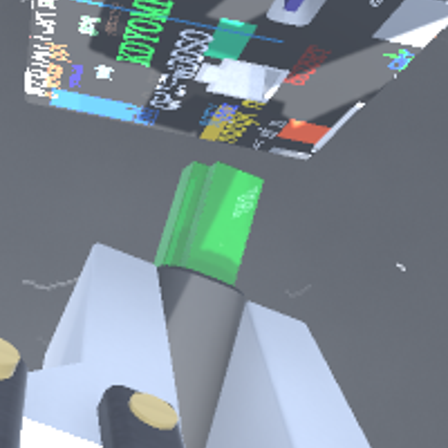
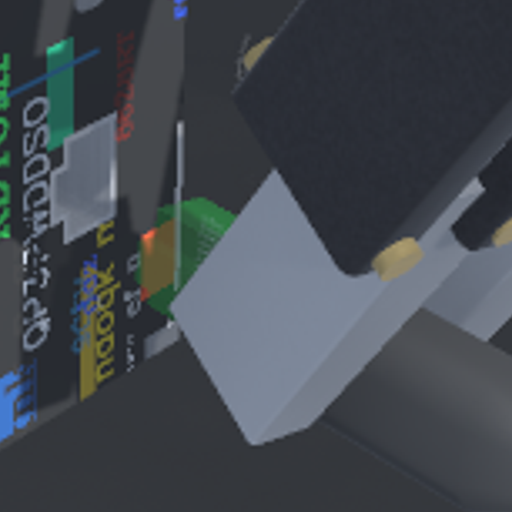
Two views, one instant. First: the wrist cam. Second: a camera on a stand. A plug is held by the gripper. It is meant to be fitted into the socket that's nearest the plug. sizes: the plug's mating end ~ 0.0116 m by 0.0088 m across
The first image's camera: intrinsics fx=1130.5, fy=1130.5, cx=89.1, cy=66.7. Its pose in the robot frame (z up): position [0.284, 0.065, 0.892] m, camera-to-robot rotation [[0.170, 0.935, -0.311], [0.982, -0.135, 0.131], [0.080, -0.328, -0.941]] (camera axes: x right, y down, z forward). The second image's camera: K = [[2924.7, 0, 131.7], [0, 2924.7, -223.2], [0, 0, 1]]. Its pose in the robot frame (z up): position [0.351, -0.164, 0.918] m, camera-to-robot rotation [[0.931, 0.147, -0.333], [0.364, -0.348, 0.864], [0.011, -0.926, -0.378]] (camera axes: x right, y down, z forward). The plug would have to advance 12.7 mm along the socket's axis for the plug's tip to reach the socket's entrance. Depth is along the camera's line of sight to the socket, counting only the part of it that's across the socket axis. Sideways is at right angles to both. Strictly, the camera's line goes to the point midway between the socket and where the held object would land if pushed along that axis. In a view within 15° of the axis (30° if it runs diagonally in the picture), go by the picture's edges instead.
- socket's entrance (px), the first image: (246, 81)
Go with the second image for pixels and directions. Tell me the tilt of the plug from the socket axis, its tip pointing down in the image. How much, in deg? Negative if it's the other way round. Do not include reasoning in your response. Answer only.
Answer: -3
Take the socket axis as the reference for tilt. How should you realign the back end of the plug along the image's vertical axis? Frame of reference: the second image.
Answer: Tilt it up
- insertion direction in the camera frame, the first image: [0.19, -0.92, 0.34]
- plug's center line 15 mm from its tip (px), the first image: (195, 284)
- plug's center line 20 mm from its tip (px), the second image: (296, 321)
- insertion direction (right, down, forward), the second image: [-0.74, -0.26, 0.61]
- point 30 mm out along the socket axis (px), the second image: (295, 274)
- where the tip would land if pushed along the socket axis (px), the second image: (89, 209)
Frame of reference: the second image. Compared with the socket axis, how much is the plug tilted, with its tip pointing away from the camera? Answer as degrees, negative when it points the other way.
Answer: 7
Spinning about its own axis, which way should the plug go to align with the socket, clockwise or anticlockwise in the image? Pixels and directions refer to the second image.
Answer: It should go anticlockwise.
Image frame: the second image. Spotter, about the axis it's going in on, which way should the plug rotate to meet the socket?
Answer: Counterclockwise
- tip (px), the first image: (226, 178)
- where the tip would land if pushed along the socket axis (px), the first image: (239, 90)
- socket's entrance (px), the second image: (89, 178)
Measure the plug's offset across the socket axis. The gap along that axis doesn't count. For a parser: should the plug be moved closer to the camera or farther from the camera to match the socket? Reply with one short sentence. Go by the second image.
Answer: It should be moved closer to the camera.
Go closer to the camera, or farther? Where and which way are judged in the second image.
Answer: Closer.
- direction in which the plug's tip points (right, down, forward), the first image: [0.32, -0.88, 0.36]
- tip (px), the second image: (173, 249)
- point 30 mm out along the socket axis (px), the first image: (212, 302)
